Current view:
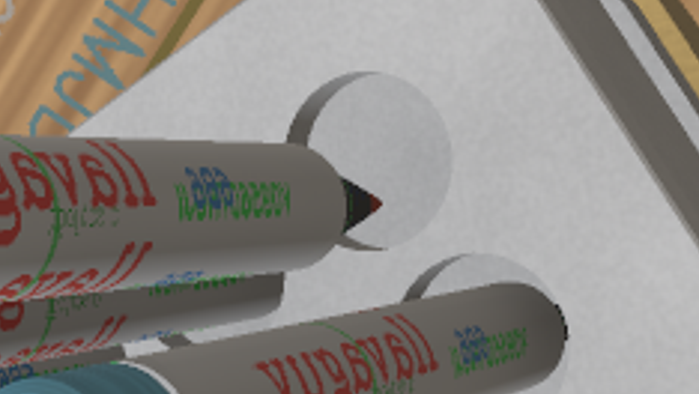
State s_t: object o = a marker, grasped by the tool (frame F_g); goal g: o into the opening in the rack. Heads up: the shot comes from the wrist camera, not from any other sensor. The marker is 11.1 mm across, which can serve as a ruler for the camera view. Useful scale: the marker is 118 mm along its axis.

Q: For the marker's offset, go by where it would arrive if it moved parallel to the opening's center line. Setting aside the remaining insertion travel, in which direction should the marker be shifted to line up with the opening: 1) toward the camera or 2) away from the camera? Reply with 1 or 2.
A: 2

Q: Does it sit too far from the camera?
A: No.

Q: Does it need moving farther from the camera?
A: Yes.

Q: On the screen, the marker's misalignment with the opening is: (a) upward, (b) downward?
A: (b) downward

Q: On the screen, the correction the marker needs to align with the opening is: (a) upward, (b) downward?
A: (a) upward
